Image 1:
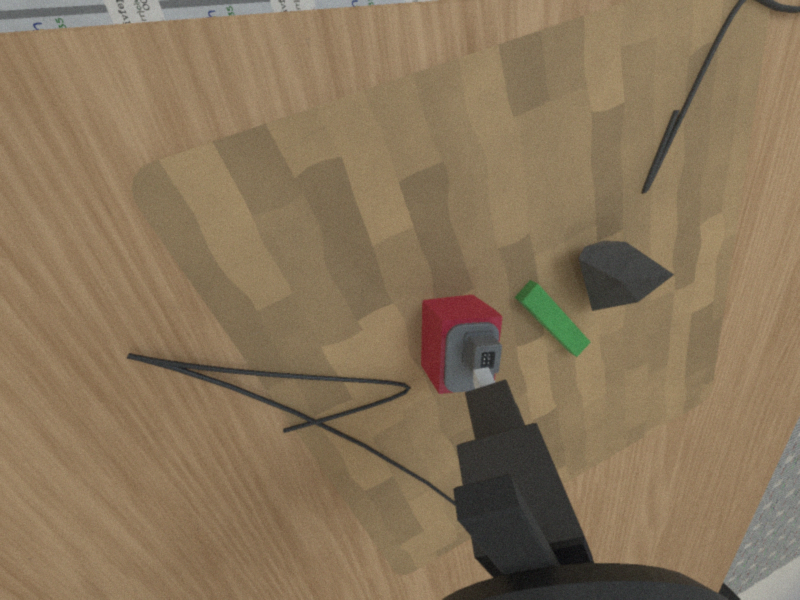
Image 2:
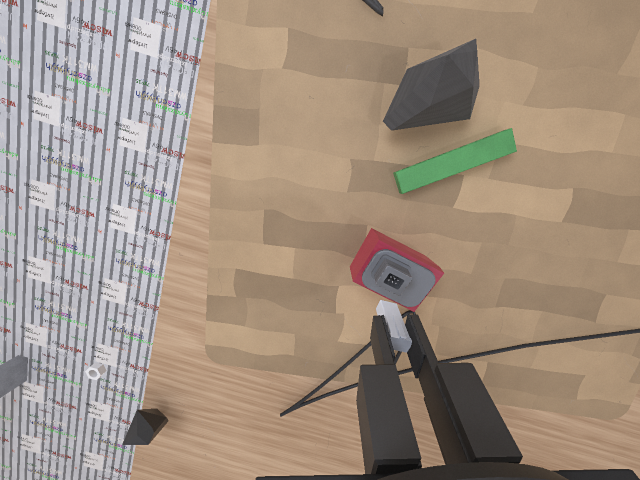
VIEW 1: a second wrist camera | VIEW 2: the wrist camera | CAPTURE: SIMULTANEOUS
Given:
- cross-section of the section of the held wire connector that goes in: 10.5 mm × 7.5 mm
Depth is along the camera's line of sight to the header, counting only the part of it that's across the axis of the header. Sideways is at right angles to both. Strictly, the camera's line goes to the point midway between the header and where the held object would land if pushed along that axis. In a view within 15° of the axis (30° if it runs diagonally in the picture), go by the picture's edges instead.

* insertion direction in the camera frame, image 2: [0.10, -0.34, 0.93]
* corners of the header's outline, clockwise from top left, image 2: [389, 272], [405, 280], [398, 290], [382, 282]
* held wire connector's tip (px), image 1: [481, 376]
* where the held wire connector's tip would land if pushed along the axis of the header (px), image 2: [382, 292]
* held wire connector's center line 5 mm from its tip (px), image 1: [484, 383]
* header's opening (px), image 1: [487, 360]

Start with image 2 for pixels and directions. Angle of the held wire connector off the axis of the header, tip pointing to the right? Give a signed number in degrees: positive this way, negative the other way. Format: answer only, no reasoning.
-3
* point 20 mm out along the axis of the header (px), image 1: [504, 383]
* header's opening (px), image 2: [393, 281]
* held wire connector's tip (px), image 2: [386, 306]

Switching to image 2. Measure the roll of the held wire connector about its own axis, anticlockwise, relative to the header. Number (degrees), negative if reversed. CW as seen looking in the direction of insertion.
9

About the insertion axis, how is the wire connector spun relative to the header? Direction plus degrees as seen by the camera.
CCW 9°

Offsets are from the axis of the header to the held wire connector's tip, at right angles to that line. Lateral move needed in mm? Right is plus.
8.3 mm

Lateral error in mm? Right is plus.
-8.3 mm
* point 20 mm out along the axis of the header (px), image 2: [399, 299]

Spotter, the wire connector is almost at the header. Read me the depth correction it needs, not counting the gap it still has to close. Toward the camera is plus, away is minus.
+5.9 mm

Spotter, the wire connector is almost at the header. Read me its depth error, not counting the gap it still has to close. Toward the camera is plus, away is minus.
-5.9 mm
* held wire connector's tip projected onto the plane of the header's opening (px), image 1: [470, 359]

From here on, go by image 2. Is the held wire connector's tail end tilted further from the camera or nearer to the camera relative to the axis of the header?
further
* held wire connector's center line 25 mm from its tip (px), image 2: [397, 341]

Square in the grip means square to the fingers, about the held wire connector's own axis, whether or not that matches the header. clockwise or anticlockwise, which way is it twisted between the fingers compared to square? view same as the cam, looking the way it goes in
clockwise

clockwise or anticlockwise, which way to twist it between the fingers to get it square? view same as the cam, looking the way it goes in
anticlockwise

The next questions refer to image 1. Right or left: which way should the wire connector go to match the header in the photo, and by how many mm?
Right, 7.3 mm

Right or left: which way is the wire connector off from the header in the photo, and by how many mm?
Left, 7.3 mm
